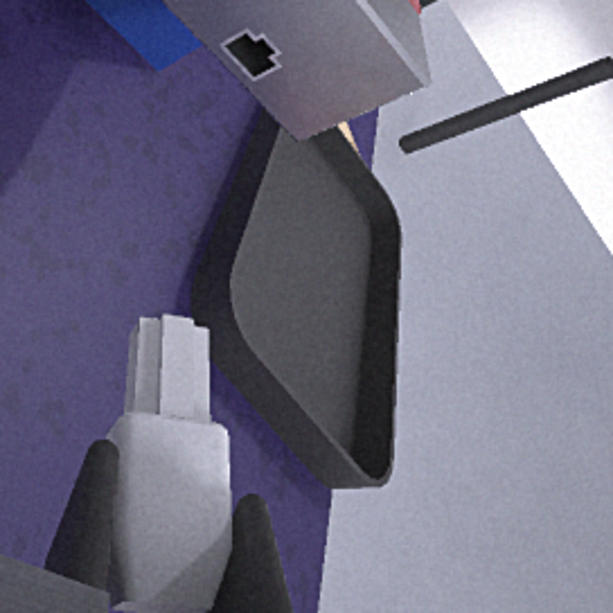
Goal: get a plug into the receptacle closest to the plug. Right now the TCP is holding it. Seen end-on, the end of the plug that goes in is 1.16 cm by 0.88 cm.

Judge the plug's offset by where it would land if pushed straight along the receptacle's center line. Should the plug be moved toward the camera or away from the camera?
toward the camera
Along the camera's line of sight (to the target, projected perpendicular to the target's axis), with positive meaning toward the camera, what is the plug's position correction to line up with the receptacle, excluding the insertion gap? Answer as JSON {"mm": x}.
{"mm": 5.5}
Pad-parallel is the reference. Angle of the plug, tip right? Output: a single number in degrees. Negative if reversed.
-11
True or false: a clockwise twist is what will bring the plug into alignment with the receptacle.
True
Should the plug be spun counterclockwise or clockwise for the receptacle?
Clockwise
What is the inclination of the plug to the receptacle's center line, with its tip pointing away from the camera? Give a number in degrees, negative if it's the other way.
-1
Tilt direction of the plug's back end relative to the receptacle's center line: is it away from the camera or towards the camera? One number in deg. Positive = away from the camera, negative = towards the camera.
1
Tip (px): (168, 330)
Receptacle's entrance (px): (250, 55)
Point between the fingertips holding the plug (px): (156, 530)
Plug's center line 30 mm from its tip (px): (162, 561)
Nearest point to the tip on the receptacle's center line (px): (201, 321)
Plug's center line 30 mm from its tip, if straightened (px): (118, 552)
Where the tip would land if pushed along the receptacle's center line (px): (228, 68)
